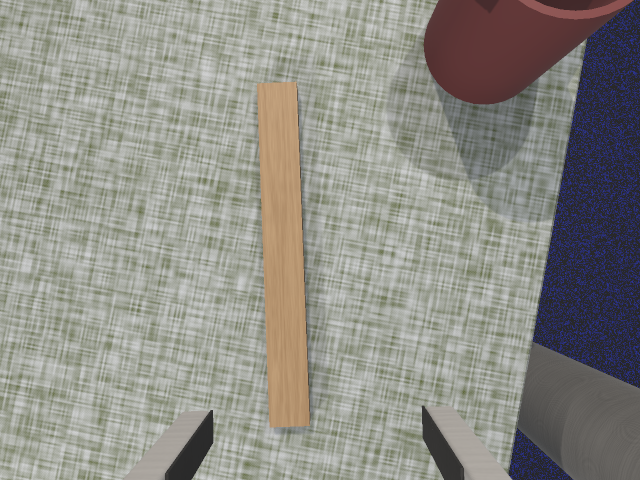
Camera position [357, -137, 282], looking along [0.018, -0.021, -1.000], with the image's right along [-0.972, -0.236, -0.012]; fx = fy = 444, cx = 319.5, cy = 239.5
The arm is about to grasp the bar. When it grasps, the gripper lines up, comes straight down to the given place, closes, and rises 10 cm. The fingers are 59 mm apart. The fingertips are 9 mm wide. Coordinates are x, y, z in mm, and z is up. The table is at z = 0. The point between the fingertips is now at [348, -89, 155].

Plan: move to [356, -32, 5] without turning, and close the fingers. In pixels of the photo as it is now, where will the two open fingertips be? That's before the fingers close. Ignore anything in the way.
[239, 418] and [334, 416]

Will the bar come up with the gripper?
Yes.

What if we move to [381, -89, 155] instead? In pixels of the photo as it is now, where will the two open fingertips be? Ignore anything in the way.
[99, 397] and [306, 393]

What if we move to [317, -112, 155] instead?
[339, 373] and [548, 369]
